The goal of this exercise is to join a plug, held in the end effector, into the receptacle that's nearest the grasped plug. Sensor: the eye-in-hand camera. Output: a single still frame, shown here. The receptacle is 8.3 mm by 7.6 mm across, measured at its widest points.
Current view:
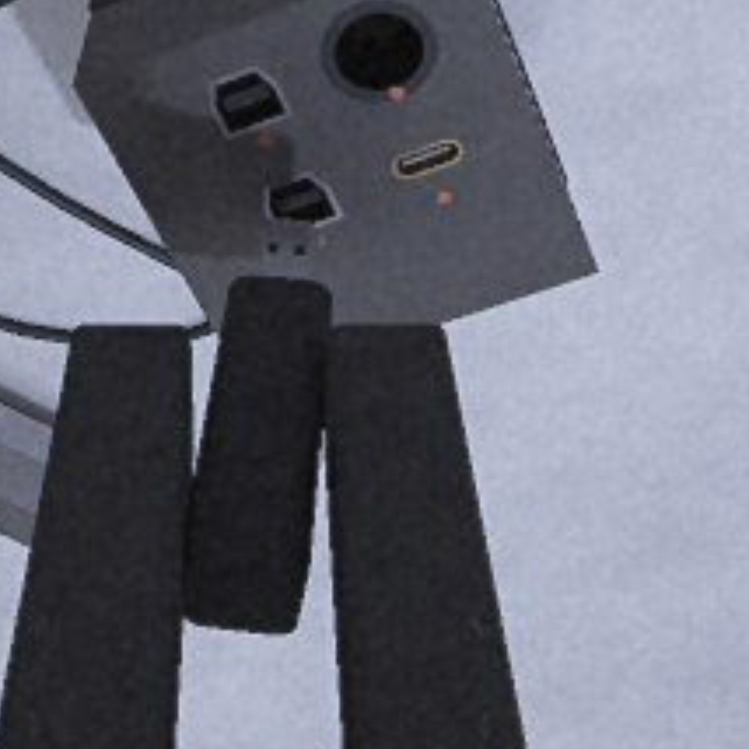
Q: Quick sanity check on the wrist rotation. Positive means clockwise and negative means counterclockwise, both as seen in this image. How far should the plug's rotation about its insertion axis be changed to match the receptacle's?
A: -23°
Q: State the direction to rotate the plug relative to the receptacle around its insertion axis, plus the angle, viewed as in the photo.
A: counterclockwise, 23°
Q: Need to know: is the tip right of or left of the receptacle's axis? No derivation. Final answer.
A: left
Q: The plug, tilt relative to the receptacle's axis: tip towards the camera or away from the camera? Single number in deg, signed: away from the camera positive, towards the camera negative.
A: -6
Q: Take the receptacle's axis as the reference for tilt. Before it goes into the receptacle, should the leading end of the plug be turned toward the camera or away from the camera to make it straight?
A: away
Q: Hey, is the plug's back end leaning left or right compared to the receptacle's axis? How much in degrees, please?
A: left, 7 degrees
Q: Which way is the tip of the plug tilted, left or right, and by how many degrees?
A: Right, 7 degrees
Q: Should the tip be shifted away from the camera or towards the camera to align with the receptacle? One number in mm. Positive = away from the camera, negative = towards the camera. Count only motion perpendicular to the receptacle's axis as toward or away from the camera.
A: -0.6
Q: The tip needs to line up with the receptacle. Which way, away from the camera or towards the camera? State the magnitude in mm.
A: towards, 0.6 mm
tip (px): (290, 237)
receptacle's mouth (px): (299, 204)
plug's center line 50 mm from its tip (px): (240, 595)
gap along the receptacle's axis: 6.5 mm
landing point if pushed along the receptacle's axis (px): (289, 208)
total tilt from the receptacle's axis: 10 degrees
